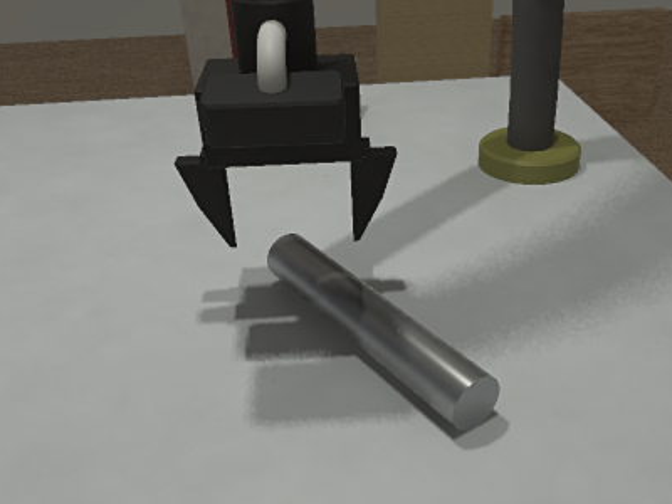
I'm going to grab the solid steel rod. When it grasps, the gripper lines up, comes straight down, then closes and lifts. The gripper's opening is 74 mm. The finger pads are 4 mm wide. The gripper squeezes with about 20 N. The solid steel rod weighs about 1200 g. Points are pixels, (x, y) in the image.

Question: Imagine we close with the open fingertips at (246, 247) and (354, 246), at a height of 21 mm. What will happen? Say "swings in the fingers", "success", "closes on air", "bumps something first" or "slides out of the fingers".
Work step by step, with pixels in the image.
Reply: Way in: clear.
The fingers overlap it by 11 mm from their tips.
They meet a corner or a slope.
That's too steep for friction to hold.
Answer: slides out of the fingers
